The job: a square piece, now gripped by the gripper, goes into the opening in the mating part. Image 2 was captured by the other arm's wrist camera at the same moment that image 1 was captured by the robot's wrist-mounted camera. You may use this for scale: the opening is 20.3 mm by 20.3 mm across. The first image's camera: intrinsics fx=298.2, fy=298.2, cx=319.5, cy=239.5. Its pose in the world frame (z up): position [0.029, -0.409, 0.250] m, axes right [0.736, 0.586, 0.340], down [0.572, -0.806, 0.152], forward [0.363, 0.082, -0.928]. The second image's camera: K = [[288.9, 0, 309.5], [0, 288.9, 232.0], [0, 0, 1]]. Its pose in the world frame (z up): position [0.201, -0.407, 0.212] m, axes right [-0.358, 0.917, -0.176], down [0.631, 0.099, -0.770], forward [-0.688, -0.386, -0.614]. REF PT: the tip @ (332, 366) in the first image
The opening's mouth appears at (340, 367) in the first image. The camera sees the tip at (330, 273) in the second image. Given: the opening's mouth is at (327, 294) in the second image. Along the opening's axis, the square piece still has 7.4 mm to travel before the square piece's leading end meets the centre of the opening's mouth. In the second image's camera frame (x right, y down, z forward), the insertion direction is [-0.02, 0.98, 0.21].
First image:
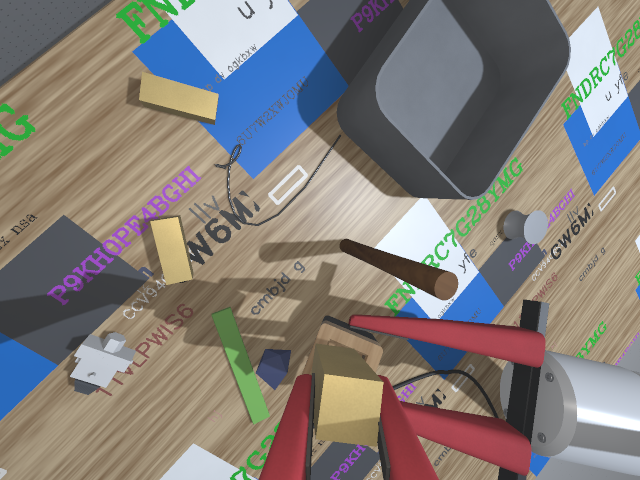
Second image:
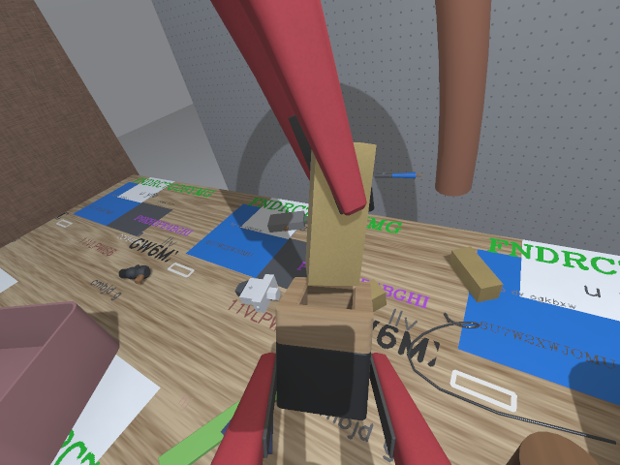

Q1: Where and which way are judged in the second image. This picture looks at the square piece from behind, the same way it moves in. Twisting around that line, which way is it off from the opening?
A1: Counterclockwise.
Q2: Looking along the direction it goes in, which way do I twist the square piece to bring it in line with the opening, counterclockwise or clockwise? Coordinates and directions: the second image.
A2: Twist it 14° clockwise.
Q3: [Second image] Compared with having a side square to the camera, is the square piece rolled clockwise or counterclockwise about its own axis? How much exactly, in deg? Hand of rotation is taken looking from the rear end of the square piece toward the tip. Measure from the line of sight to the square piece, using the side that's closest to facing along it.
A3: 10° counterclockwise
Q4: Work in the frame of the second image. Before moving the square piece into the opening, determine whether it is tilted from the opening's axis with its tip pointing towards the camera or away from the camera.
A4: away
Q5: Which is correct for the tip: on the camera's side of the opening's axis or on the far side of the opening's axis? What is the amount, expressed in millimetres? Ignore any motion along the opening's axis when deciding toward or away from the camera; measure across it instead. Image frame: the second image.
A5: 4.9 mm to the far side
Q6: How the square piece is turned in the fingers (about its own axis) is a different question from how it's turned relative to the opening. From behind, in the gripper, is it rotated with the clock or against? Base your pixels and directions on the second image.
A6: with
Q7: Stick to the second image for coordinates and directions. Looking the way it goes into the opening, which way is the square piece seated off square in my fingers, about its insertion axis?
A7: Clockwise
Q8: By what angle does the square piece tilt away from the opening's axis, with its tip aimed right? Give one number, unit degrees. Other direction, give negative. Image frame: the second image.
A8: -3
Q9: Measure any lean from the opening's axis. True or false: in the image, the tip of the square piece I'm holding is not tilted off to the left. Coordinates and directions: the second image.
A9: False
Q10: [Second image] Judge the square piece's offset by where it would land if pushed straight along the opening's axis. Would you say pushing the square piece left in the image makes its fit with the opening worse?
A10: No
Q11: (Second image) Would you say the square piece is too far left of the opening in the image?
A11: No
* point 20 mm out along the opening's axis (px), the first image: (341, 379)
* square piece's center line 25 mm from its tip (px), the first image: (338, 382)
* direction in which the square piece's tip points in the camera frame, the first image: [-0.07, 0.15, 0.99]
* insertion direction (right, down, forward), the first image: [0.06, 0.14, 0.99]
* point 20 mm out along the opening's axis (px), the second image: (329, 247)
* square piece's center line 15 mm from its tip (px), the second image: (333, 240)
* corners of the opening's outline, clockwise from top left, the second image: (307, 283), (353, 287), (352, 308), (298, 303)
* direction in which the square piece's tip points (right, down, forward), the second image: [-0.05, 0.94, 0.32]
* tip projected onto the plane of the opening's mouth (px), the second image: (329, 290)
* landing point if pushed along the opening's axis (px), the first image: (332, 362)
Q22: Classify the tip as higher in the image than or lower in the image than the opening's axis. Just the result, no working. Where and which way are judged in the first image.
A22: higher
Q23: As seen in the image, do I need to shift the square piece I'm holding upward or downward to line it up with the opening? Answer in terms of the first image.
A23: downward
